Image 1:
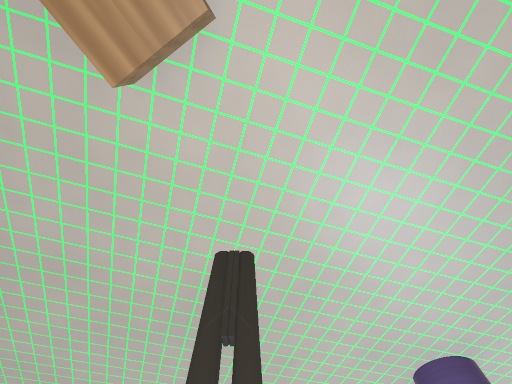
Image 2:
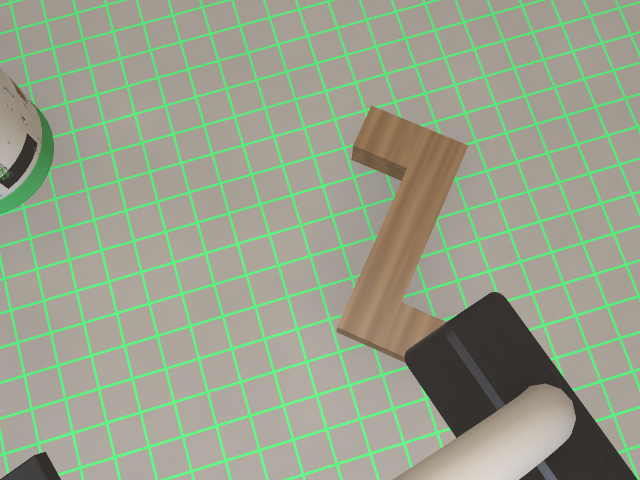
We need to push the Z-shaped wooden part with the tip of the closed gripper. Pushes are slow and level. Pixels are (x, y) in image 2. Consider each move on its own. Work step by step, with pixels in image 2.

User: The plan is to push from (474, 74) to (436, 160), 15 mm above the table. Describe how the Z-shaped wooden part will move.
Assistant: Center of mass: (402, 238)
The line of the push goes through the center of mass.
That leaves almost no lever to turn it.
Answer: It slides along with almost no turn.

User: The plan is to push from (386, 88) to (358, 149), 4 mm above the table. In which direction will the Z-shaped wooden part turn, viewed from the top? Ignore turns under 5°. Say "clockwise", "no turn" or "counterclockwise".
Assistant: Center of mass: (402, 238)
Looking along the push, its line passes 34 mm right of the center of mass.
Pushing on the right turns it counterclockwise.
Answer: counterclockwise

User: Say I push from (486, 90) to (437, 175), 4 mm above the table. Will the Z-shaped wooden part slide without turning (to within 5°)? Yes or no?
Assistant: Center of mass: (402, 238)
Looking along the push, its line passes 1 mm right of the center of mass.
That leaves almost no lever to turn it.
Answer: Yes

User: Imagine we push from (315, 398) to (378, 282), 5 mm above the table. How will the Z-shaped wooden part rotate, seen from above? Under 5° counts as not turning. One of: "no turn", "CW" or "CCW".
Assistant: Center of mass: (402, 238)
The line of the push goes through the center of mass.
That leaves almost no lever to turn it.
Answer: no turn

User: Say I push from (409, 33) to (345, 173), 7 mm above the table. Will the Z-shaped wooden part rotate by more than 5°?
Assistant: Center of mass: (402, 238)
Looking along the push, its line passes 35 mm right of the center of mass.
Pushing on the right turns it counterclockwise.
Answer: Yes.

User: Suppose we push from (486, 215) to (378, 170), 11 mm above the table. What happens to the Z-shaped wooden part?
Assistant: Center of mass: (402, 238)
Looking along the push, its line passes 24 mm right of the center of mass.
Pushing on the right turns it counterclockwise.
Answer: It slides, and turns counterclockwise by about 35° (seen from above).

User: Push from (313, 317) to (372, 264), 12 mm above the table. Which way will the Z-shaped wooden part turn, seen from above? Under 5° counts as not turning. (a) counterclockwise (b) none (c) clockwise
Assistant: Center of mass: (402, 238)
The line of the push goes through the center of mass.
The fingertip meets that side 66° from head-on, so it slides along it, and the force ends up right of the center of mass.
That turns it counterclockwise.
Answer: a

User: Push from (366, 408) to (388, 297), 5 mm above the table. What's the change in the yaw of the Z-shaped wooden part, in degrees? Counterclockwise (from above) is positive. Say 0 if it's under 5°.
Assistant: Center of mass: (402, 238)
Looking along the push, its line passes 1 mm left of the center of mass.
That leaves almost no lever to turn it.
Answer: 0
